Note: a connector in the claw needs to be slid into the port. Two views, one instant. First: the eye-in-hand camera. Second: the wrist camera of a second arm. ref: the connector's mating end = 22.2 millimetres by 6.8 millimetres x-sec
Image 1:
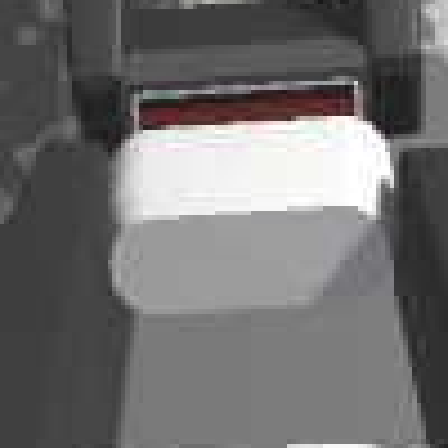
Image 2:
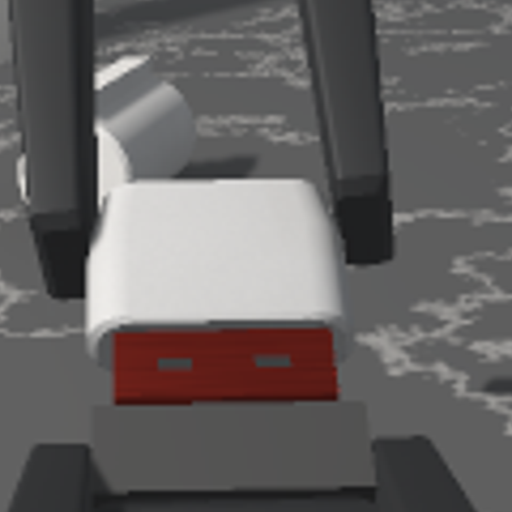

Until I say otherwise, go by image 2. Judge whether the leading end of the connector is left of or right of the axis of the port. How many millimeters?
Left, 0.2 mm
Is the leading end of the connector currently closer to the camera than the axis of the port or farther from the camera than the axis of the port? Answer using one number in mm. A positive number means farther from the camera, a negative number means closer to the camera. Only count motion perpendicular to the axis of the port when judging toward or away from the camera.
+0.2
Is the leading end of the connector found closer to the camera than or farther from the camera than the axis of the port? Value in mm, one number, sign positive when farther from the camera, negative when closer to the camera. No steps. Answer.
+0.2
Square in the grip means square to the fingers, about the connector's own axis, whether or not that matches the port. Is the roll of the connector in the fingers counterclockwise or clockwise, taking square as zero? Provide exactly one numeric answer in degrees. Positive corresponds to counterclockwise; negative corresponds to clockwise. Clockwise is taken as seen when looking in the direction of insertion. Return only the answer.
+6
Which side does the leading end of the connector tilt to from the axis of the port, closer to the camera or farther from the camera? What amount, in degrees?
0°
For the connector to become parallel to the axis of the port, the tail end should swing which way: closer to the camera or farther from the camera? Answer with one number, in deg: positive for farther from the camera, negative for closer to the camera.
0
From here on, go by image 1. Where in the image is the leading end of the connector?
(249, 135)
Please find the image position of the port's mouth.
(248, 125)
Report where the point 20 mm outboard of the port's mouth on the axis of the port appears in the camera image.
(248, 214)
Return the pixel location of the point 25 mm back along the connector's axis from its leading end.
(250, 254)
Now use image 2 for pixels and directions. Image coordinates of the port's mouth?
(228, 435)
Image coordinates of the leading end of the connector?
(225, 416)
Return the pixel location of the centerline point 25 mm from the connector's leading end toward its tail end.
(213, 214)
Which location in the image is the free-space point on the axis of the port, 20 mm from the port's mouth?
(218, 265)
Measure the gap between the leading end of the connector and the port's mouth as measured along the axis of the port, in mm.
2.2 mm
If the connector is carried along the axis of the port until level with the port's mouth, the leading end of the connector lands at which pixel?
(226, 437)
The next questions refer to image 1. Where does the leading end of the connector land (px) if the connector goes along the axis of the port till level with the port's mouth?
(249, 126)
